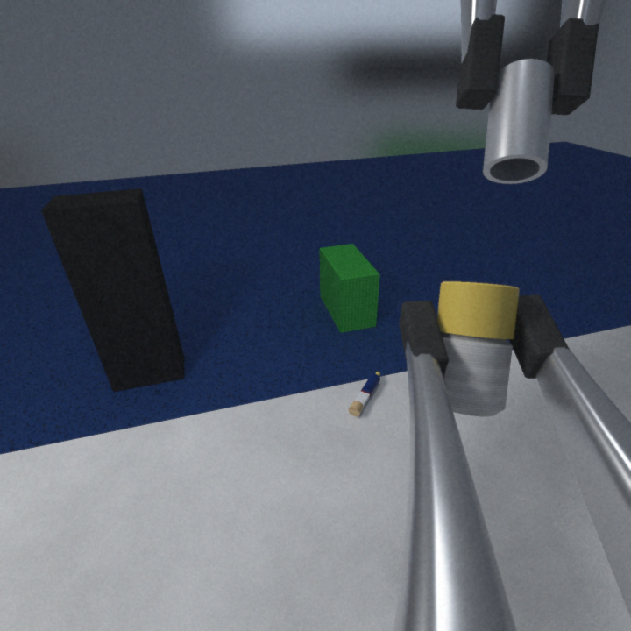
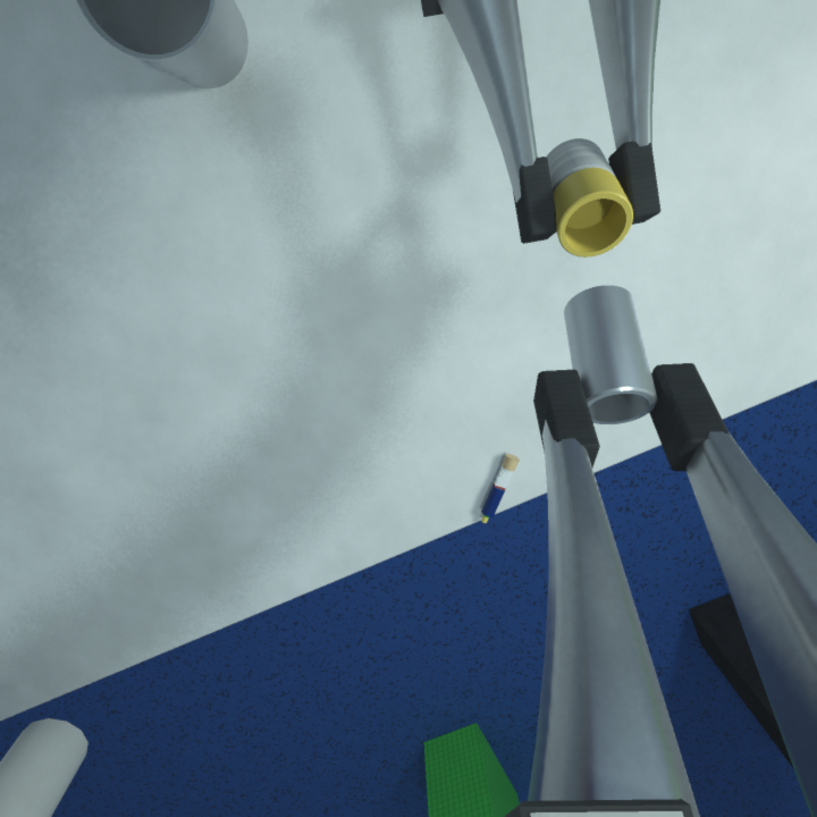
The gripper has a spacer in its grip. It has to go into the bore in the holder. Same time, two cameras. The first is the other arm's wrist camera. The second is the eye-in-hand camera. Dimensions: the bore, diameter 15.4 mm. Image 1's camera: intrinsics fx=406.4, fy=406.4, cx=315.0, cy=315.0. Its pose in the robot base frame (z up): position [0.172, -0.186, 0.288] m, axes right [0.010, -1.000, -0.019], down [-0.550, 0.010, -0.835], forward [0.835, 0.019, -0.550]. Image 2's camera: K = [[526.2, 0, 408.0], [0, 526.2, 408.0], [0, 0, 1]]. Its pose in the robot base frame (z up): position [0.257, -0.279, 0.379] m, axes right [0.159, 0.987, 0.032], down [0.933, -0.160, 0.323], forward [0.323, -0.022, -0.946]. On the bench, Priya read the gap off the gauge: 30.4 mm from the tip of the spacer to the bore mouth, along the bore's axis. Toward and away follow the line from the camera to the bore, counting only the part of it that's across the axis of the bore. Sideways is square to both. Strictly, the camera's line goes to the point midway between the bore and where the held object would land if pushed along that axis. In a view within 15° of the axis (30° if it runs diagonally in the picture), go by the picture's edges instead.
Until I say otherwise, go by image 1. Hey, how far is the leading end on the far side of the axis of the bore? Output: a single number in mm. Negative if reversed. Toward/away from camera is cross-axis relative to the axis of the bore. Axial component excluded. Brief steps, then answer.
Image 1: leading end at x=514, y=170, bore at x=479, y=285
Image 2: leading end at x=598, y=308, bore at x=595, y=226
Let g be the gap along the axis, d the offset away from image 1's camera, and s the offset to the right in image 1
s ≈ 5.2 mm
In image 1 it looks 30.2 mm out along the axis: 1.0 g - 0.06 d = 30.2
In image 2 it looks -6.1 mm across the axis (right is positive): -0.75 d - 0.66 s = -6.1
Solving: g = 30.4 mm, d = 3.6 mm
=> 3.6
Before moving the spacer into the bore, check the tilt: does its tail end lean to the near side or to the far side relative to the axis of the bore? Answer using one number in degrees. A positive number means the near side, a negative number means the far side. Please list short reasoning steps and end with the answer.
Leading end at x=514, y=170
20 mm back along its center line: x=520, y=99
If it were straight, that would be at x=523, y=91
The difference has a component of 7.1 px to the far side
At about 1.89 px/mm, that's 7.1 / 1.89 = 3.8 mm
Its tail end leans asin(3.8 / 20) = 11° that way, so its leading end points to the near side
=> -11
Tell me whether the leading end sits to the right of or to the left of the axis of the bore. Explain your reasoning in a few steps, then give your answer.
Leading end at x=514, y=170, bore at x=479, y=285
Gap along the axis ≈ 30.4 mm
Pushed straight in, it lands at x=500, y=287
Its miss has a component of 21.6 px right
Scale that way ≈ 4.16 px/mm
Offset = 21.6 / 4.16 = 5.2 mm
=> right
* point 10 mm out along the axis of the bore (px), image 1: x=483, y=246
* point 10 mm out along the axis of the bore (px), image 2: x=604, y=248
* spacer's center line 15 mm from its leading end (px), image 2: x=608, y=363
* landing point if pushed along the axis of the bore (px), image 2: x=570, y=234
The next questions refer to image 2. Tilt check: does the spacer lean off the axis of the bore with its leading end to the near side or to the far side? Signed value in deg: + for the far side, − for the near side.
-8
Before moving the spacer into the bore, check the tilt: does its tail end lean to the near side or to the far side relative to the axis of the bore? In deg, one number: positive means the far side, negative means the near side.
8
